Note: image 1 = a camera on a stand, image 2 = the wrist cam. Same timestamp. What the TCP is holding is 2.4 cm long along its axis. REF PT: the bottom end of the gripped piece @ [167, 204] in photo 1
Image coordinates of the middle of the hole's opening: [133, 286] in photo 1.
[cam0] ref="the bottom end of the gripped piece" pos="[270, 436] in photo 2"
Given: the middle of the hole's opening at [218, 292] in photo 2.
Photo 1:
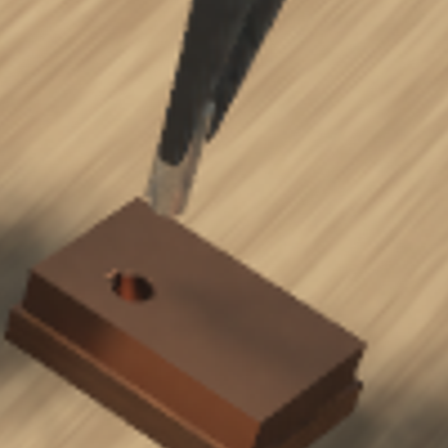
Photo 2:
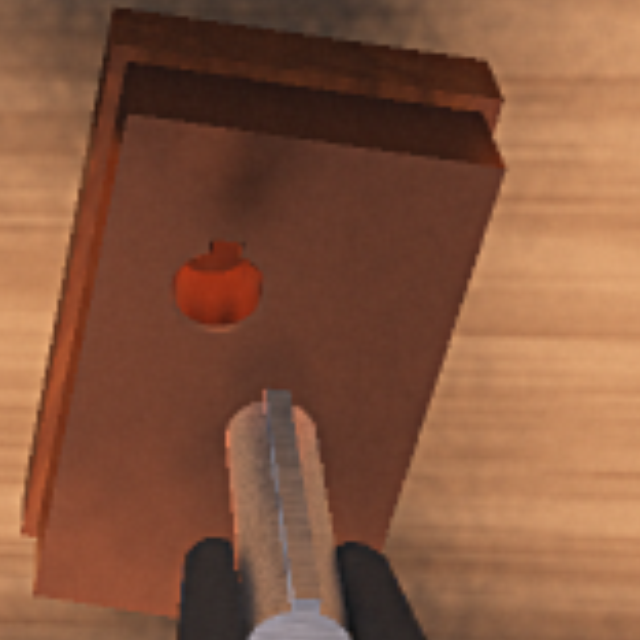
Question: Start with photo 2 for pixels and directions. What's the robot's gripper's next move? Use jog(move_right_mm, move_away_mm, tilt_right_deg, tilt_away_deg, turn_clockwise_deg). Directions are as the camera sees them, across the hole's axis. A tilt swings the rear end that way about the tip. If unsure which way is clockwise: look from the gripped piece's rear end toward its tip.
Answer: jog(-3.1, -1.5, 0, 0, 6)

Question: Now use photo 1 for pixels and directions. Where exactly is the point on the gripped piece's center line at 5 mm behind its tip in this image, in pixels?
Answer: [173, 184]

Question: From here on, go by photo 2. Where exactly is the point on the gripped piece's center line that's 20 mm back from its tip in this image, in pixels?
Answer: [293, 609]

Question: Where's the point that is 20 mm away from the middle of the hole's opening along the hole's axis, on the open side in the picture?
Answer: [231, 427]

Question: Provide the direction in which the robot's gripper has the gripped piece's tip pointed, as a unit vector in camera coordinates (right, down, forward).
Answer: [0.09, -0.48, 0.87]

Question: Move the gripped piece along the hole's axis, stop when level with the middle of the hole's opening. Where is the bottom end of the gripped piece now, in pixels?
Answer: [253, 302]

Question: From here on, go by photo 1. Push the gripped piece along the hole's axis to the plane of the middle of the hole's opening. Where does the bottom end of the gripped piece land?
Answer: [146, 280]

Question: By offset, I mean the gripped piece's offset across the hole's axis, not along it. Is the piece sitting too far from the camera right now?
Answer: Yes

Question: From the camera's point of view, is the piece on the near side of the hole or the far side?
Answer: The far side.
